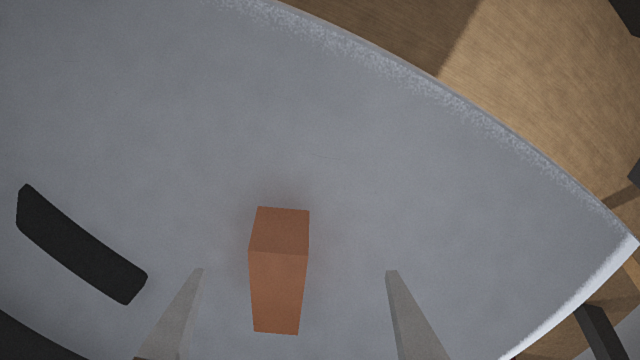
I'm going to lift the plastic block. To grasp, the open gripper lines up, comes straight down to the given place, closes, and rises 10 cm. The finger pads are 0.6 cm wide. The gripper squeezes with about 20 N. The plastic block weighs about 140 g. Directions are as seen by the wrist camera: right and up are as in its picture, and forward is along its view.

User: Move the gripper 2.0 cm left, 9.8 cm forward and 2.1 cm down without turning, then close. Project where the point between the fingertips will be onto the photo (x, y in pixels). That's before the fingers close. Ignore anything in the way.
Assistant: (278, 262)

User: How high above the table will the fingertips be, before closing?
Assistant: 1.4 cm

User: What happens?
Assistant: It's held firmly, and lifts cleanly.
